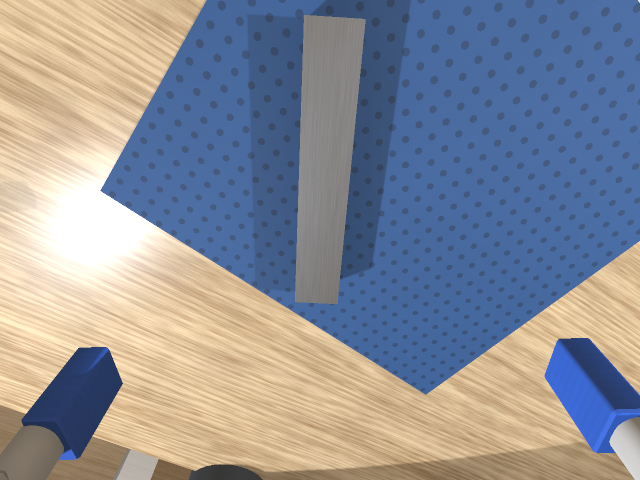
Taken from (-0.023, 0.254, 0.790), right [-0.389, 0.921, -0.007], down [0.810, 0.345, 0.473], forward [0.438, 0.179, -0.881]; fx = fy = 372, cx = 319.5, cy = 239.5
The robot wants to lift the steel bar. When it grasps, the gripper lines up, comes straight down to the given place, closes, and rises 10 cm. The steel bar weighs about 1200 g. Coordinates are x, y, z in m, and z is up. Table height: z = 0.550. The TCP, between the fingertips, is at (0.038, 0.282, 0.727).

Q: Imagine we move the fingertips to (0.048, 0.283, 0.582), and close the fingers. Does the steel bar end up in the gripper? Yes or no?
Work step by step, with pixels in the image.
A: Open fingertips: (234, 188) and (407, 183)
Their height above the table: 0.032 m
Way in: clear.
Between the pads: nothing. They close 0.003 m short of it.
Answer: No
